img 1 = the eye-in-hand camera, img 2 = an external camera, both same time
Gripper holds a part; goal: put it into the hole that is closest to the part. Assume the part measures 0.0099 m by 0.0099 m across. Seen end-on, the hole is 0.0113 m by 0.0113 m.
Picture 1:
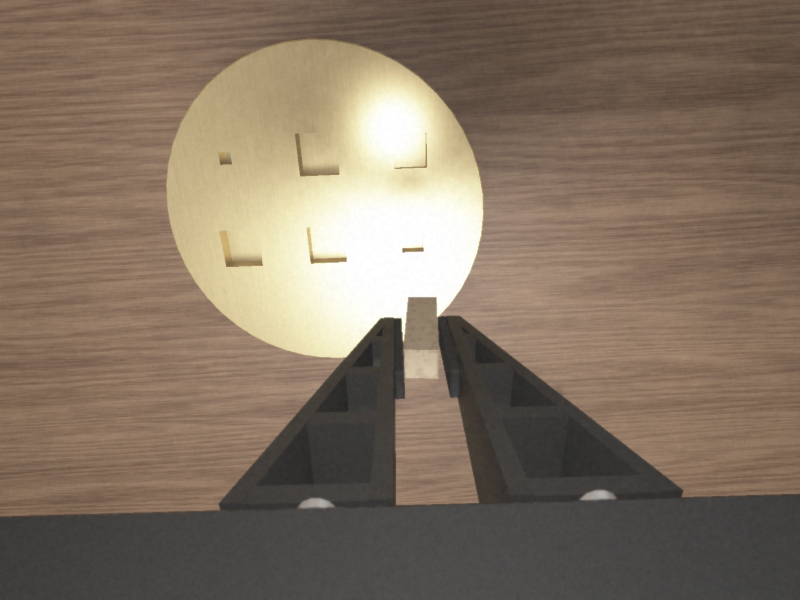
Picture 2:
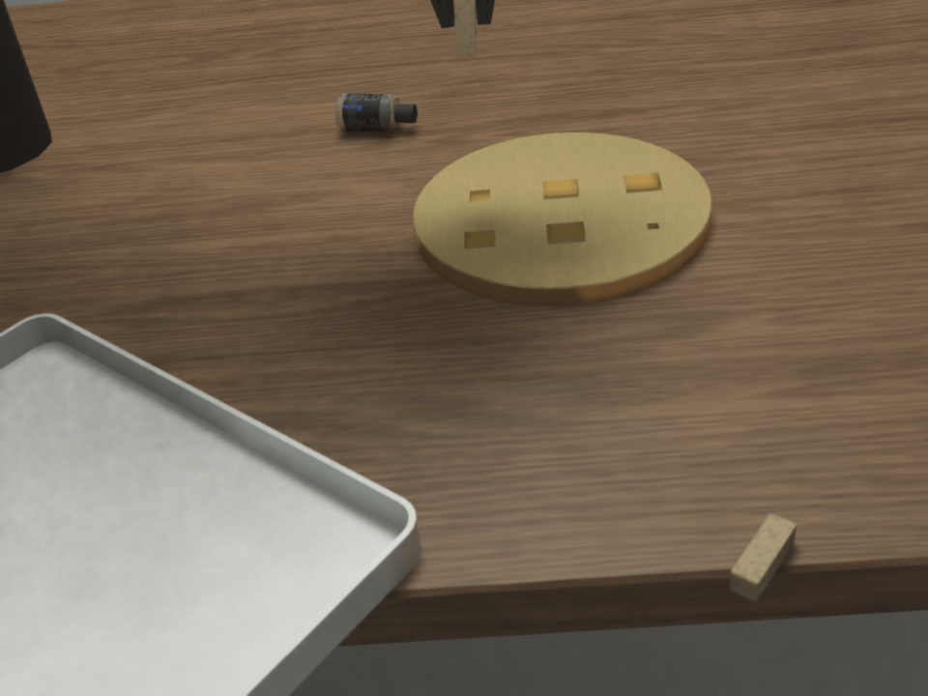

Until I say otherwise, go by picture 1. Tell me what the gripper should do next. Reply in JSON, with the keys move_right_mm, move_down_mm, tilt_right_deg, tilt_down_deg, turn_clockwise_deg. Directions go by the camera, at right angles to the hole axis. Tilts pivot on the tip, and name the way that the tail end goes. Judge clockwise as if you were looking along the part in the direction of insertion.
{"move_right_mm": -0.2, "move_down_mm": -3.9, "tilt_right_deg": 4, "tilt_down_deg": -7, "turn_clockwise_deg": -1}
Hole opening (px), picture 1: (412, 241)
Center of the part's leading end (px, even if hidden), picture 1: (422, 308)
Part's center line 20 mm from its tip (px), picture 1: (421, 341)
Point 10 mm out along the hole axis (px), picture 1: (413, 246)
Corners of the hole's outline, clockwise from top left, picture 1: (401, 231), (423, 230), (423, 252), (402, 252)
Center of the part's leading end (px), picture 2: (465, 53)
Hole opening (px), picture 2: (479, 195)
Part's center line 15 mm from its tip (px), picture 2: (465, 23)
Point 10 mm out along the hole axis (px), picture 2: (478, 179)
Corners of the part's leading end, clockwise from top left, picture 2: (457, 51), (474, 51), (474, 56), (456, 56)
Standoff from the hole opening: 79 mm
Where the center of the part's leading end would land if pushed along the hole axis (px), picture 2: (479, 191)
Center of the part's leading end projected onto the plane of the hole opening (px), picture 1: (412, 249)
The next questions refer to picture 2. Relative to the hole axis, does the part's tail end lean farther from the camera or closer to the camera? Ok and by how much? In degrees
6 deg farther
